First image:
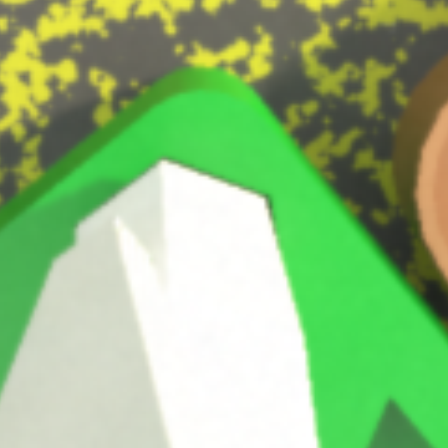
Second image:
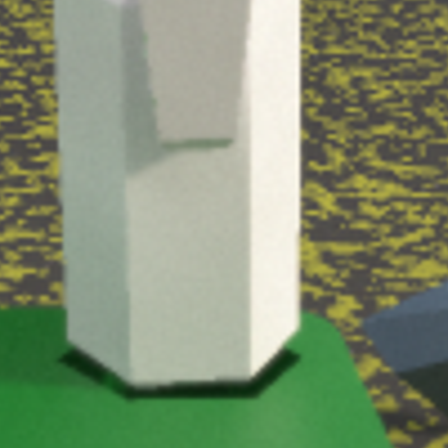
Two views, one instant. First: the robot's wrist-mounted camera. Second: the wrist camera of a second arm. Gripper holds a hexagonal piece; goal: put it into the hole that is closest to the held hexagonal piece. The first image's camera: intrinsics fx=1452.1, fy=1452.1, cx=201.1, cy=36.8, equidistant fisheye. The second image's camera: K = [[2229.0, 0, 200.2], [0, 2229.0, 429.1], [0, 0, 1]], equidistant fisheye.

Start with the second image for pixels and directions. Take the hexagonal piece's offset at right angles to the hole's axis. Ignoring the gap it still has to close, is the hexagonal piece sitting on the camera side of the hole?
No
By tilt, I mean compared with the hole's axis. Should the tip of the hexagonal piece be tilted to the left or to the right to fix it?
The tip should be tilted to the left.
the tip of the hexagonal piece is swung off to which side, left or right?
right
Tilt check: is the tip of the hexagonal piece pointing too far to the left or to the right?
right
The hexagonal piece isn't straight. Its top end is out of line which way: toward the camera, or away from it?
toward
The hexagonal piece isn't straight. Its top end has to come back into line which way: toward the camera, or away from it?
away
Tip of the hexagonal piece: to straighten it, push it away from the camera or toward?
Toward
